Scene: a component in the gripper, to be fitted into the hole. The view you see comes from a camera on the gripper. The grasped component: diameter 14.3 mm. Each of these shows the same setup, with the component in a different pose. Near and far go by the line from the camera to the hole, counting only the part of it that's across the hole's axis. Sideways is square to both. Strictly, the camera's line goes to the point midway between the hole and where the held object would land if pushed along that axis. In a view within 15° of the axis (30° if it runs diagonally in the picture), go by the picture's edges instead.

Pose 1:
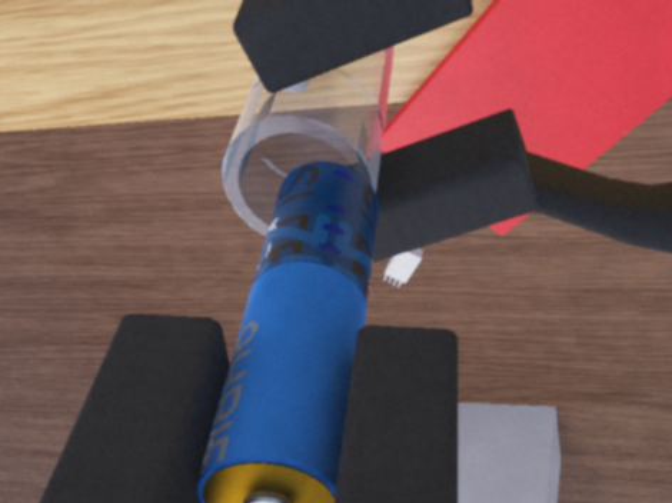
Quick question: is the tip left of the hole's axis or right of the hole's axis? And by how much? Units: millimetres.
4.6 mm right
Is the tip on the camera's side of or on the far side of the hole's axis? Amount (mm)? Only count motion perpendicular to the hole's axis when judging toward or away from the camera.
0.3 mm to the far side

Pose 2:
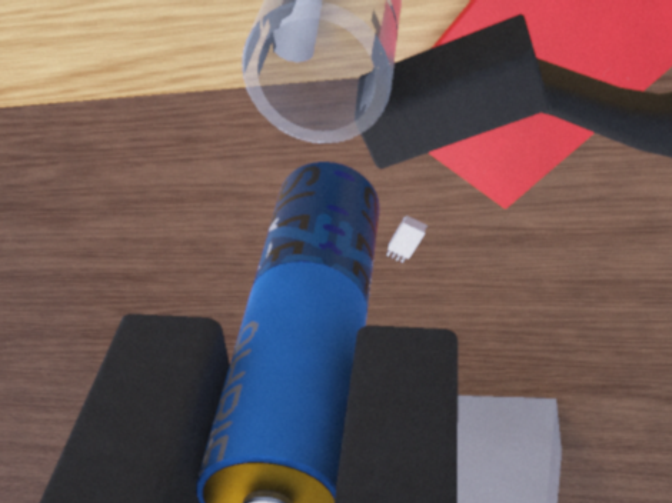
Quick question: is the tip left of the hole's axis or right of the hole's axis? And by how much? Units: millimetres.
5.9 mm right
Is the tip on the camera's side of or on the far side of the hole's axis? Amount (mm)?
10.0 mm to the far side

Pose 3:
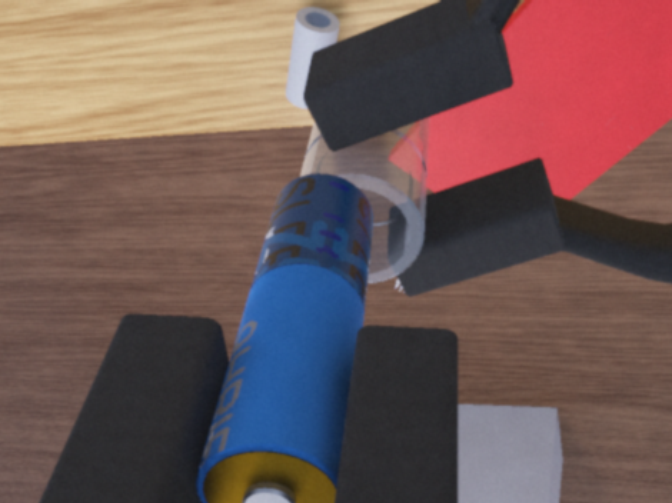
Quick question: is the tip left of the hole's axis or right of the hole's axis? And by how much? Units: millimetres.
5.3 mm left
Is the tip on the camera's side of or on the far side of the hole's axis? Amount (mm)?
8.9 mm to the camera's side

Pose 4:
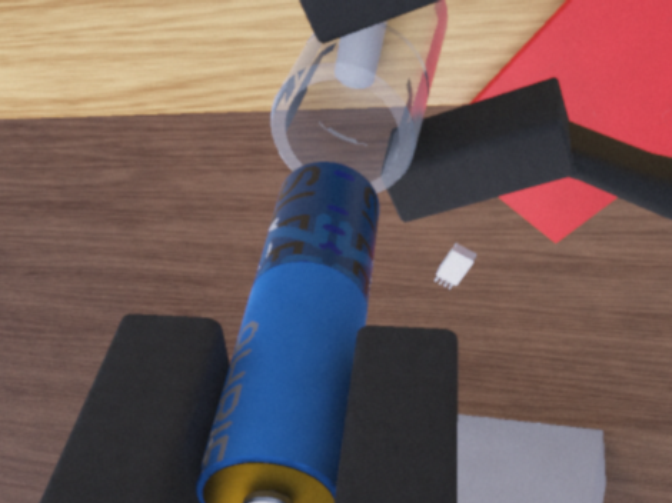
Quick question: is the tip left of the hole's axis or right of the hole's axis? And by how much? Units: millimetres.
2.0 mm right
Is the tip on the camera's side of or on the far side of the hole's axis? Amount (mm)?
4.2 mm to the far side

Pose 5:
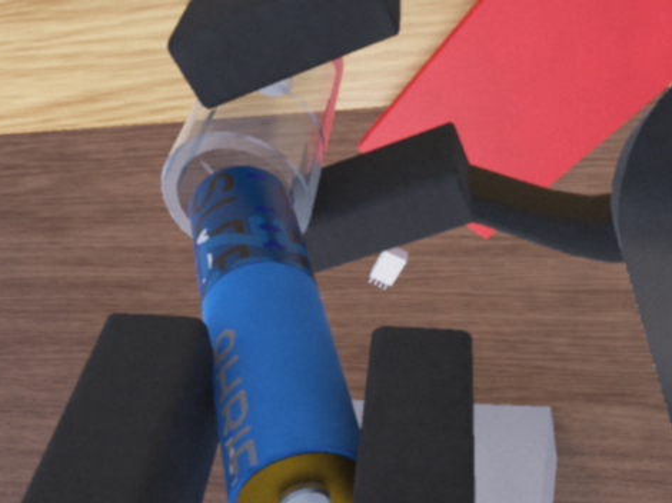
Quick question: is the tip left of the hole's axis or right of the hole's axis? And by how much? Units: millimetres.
1.0 mm right
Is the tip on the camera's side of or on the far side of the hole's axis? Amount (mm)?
2.0 mm to the camera's side
